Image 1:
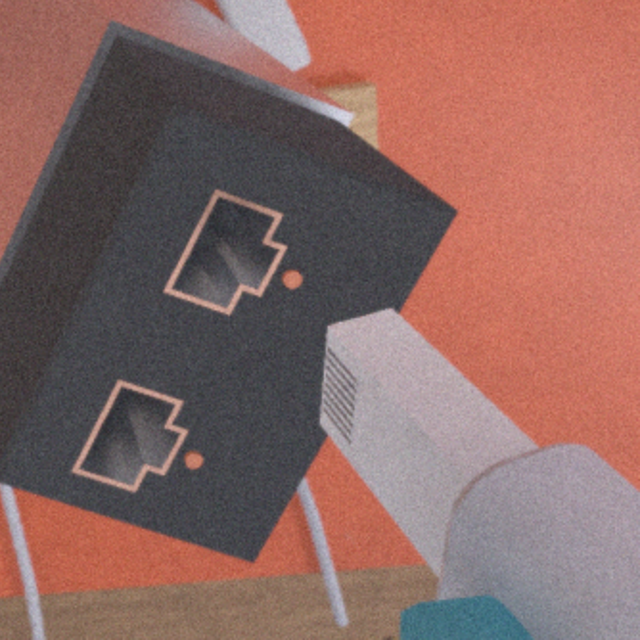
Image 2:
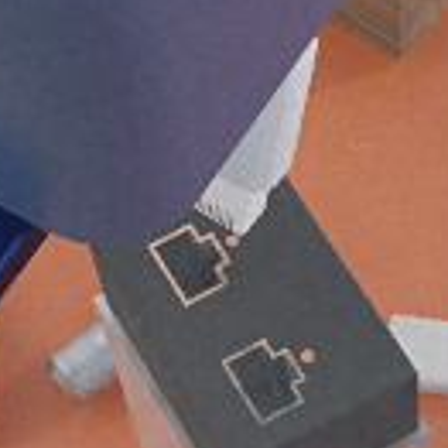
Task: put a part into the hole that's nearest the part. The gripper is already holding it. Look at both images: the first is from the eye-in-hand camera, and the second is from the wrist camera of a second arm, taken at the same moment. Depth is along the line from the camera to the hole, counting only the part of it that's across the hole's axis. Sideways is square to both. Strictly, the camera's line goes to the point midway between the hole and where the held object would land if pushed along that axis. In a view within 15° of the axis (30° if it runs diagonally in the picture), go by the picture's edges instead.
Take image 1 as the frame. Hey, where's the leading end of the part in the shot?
(353, 364)
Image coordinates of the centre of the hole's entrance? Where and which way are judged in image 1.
(222, 253)
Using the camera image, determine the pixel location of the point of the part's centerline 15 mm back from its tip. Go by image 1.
(508, 537)
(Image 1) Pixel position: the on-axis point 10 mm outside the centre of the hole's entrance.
(265, 318)
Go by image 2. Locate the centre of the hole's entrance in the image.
(188, 264)
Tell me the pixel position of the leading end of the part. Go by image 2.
(223, 205)
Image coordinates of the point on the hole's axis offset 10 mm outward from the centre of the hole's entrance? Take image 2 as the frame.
(181, 235)
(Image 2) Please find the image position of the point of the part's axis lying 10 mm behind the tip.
(229, 168)
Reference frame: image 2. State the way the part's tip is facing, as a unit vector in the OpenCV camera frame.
[-0.17, 0.44, 0.88]
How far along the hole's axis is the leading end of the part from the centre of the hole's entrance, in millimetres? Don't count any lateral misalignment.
12.6 mm
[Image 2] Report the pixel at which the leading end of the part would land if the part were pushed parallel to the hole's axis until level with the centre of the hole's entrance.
(229, 243)
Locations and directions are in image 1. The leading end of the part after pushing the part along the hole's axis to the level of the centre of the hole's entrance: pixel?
(285, 276)
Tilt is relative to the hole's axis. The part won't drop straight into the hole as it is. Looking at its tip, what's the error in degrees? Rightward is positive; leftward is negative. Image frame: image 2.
-11°
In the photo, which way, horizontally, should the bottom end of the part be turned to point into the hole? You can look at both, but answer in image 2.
Right
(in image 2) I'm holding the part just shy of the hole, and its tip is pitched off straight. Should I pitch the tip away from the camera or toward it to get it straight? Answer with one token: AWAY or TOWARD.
AWAY
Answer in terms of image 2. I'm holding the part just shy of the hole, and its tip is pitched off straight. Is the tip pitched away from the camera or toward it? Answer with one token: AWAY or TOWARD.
TOWARD
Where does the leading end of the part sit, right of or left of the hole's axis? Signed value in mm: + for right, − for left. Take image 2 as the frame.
+7.4
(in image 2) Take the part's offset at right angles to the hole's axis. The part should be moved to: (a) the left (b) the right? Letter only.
a
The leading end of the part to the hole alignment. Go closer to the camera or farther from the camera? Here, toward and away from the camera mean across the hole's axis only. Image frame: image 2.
Closer
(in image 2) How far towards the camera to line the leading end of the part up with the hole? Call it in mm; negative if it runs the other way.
+2.5
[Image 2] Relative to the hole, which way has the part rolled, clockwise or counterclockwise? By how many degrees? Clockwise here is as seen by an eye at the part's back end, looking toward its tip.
28° counterclockwise
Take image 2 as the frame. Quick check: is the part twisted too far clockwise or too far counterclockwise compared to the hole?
counterclockwise
